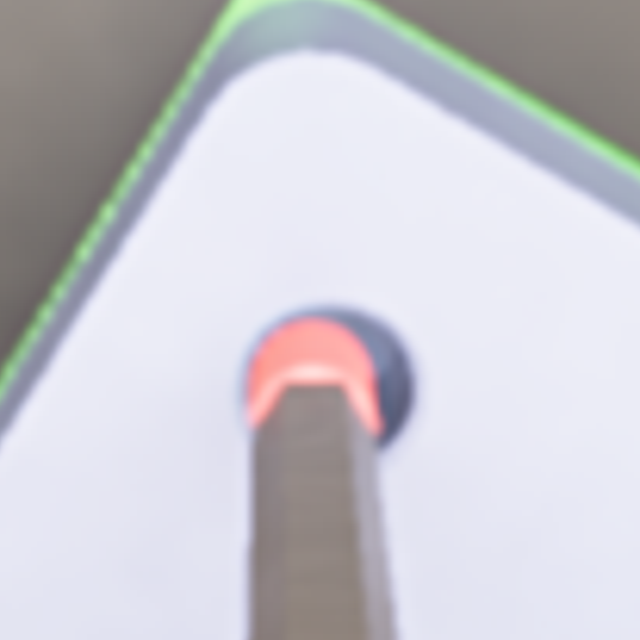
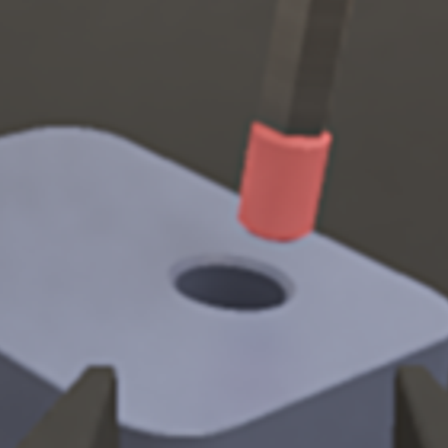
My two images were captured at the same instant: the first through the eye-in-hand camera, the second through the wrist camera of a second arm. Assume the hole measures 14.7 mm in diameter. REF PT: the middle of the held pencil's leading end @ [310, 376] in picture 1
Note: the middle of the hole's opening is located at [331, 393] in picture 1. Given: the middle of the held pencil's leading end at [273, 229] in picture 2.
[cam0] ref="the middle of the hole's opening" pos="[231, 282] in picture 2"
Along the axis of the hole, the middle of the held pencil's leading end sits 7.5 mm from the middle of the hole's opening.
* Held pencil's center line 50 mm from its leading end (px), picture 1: [321, 606]
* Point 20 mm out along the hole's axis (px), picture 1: [337, 479]
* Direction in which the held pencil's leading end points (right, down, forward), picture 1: [0.02, -0.19, 0.98]
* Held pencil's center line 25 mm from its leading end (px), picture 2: [308, 43]
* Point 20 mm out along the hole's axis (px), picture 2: [251, 137]
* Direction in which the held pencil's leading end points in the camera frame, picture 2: [-0.17, 0.86, 0.49]
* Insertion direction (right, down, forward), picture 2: [-0.13, 0.87, 0.49]
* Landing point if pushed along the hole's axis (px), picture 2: [265, 282]
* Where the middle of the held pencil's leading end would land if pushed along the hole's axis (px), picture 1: [308, 347]
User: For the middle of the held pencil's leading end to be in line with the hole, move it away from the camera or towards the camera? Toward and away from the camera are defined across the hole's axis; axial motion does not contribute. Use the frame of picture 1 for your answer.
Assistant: Away
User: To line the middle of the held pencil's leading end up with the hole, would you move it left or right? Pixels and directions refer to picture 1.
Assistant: Right
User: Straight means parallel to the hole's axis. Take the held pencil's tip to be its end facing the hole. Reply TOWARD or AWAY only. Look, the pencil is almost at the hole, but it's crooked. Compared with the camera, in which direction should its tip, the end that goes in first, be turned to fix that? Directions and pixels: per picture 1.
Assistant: TOWARD
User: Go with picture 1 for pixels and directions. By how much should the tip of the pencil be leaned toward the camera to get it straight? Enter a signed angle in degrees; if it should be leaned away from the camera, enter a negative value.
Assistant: 2.3°
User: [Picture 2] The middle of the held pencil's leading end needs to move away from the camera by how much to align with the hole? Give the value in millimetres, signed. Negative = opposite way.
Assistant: -1
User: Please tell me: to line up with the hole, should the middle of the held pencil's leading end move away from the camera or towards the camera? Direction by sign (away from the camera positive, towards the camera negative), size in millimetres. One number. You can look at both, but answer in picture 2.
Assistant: -1
